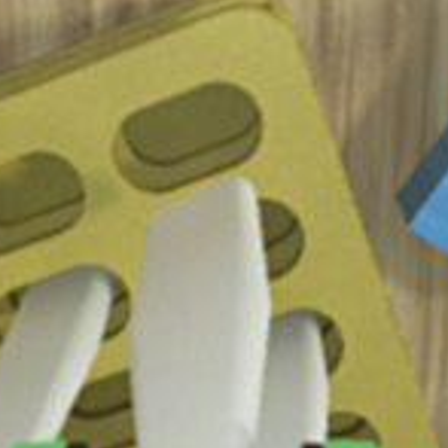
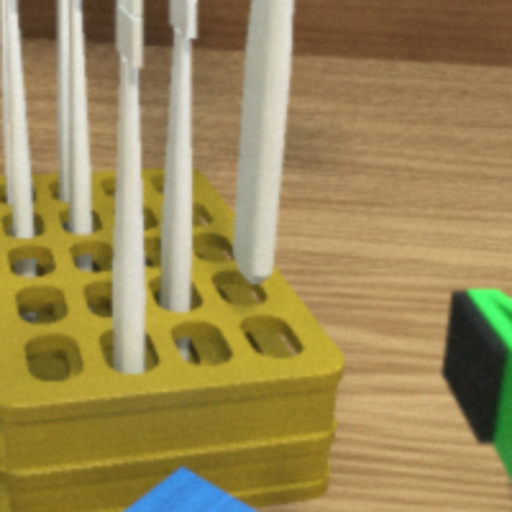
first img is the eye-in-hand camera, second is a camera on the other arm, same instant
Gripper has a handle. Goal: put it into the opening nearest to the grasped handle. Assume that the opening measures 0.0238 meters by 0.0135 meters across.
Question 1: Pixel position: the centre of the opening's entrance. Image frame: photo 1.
(187, 138)
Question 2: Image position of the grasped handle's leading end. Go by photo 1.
(200, 207)
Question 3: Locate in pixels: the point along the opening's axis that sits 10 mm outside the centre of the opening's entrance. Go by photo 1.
(184, 152)
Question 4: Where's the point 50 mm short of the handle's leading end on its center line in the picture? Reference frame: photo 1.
(198, 316)
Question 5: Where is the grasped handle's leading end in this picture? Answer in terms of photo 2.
(251, 276)
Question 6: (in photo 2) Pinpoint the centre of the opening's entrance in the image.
(270, 335)
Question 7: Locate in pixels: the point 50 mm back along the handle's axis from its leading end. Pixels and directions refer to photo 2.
(266, 78)
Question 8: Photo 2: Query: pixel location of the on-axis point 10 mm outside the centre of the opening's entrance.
(273, 301)
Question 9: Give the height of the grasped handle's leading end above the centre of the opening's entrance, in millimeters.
18 mm
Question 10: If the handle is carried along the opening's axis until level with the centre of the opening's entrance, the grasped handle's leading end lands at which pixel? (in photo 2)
(246, 338)
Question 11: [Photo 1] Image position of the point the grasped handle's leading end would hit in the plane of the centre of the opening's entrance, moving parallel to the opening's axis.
(203, 178)
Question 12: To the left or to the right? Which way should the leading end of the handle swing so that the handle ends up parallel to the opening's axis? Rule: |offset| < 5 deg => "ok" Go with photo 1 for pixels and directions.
ok
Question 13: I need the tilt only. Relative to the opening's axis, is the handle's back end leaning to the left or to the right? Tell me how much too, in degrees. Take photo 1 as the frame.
Right, 1 deg
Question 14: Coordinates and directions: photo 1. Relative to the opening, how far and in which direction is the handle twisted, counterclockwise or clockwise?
It's twisted 5° counterclockwise.
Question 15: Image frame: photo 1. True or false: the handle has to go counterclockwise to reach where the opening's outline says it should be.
False.
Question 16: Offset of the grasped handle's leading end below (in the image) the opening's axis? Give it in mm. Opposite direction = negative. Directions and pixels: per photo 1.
6
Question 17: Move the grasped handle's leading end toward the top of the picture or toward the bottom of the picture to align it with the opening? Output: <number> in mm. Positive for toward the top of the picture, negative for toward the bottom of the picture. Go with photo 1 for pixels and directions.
6
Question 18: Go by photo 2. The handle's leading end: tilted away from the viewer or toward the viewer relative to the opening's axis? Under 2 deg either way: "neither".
neither
